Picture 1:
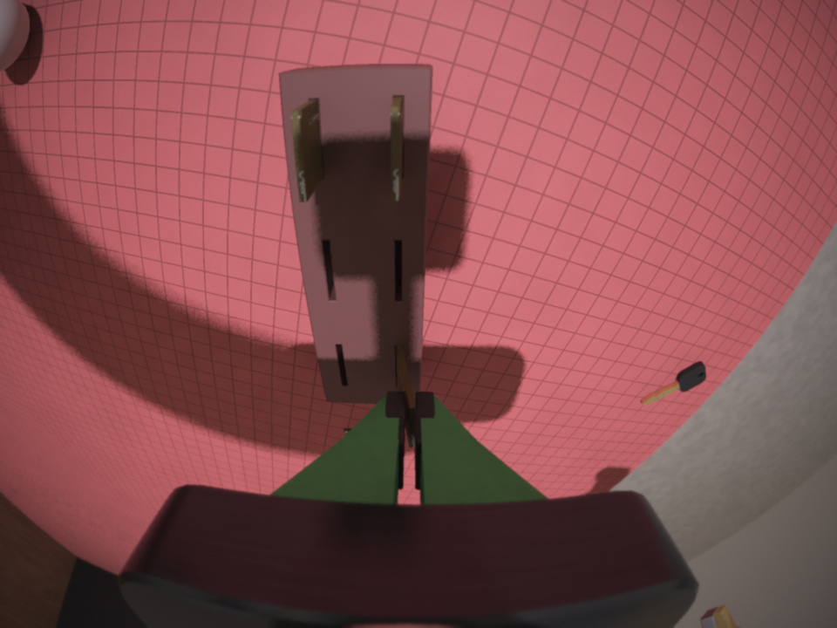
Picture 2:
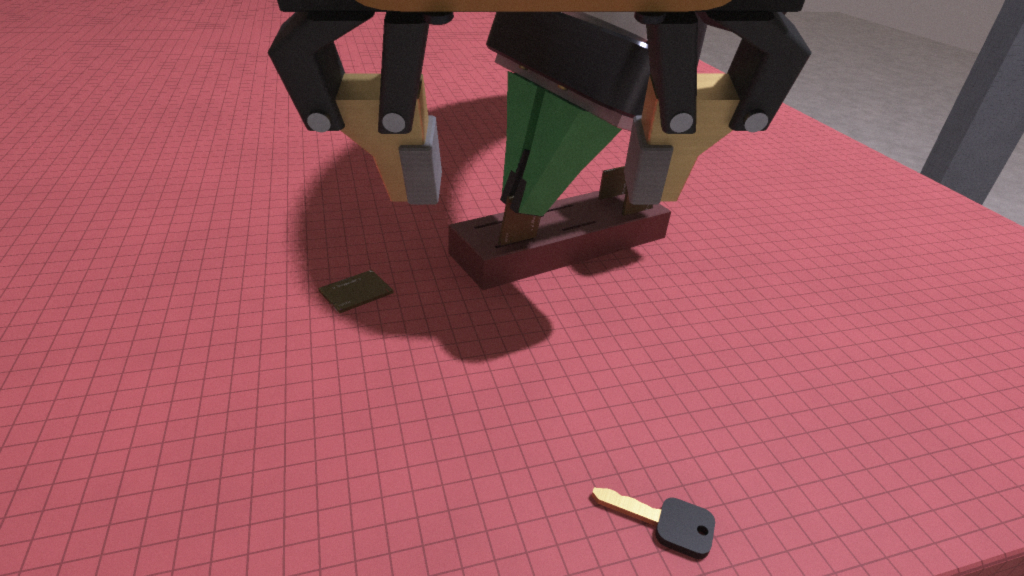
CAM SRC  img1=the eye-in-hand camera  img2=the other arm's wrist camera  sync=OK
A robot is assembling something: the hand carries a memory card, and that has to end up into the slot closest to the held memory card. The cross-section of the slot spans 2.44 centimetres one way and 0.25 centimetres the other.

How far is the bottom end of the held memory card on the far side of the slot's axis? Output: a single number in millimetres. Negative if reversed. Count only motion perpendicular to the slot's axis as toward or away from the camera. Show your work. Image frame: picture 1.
Picture 1: leading end at [399, 365], slot at [399, 368]
Picture 2: leading end at [517, 240], slot at [514, 241]
Let g be the gap along the axis, d the offset away from picture 1's camera, and s the offset to the right in picture 1
s ≈ 0.0 mm
In picture 1 it looks -1.0 mm out along the axis: 0.72 g + 0.7 d = -1.0
In picture 2 it looks 0.9 mm out along the axis: 0.86 g - 0.26 d - 0.44 s = 0.9
Solving: g = 0.5 mm, d = -1.9 mm
So: -1.9
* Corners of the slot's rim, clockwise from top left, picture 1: [395, 346], [402, 346], [402, 387], [396, 387]
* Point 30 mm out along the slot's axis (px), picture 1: [396, 428]
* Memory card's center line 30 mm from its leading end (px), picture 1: [411, 424]
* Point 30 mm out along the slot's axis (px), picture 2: [517, 193]
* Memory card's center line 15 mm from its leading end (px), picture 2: [521, 219]
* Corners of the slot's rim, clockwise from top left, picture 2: [494, 245], [531, 236], [533, 238], [496, 247]
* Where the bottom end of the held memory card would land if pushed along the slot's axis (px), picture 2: [517, 241]
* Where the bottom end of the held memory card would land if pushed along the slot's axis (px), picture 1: [399, 364]
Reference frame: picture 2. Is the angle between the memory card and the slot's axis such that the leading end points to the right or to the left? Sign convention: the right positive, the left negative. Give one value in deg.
-6
